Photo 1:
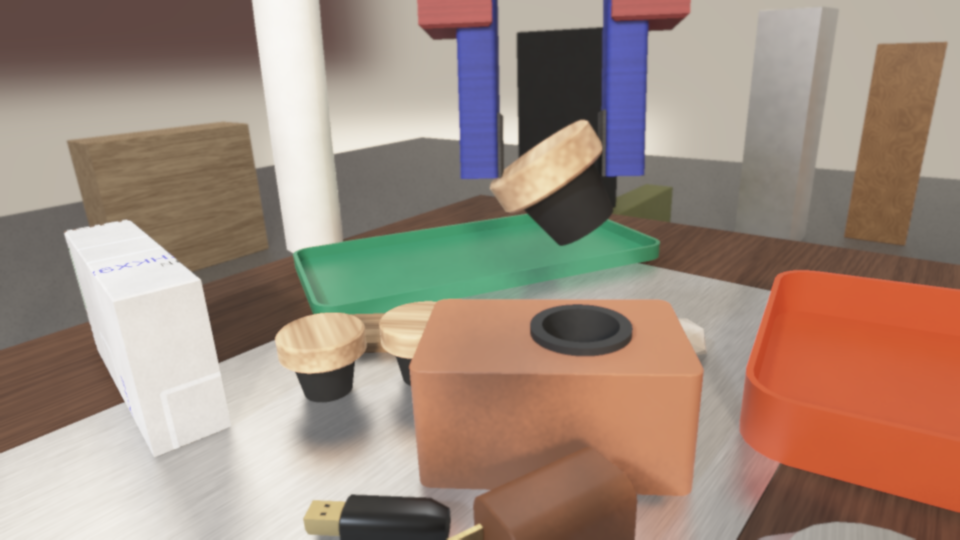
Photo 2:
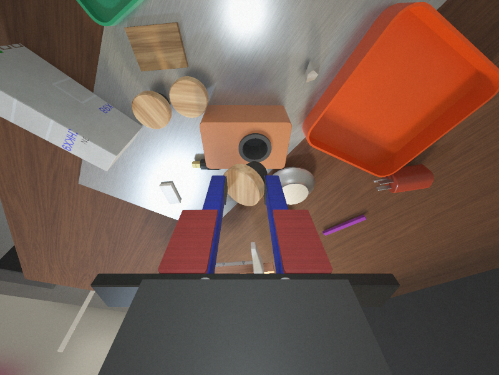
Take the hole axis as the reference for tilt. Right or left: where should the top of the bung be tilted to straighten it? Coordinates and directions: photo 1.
right
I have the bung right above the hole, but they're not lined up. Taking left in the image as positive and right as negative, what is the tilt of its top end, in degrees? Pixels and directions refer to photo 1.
33°
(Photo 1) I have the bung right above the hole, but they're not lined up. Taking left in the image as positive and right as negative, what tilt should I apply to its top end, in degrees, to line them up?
-33°
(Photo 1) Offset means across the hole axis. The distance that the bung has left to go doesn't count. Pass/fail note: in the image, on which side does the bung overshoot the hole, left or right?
Right
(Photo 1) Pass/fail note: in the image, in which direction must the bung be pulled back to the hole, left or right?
Left
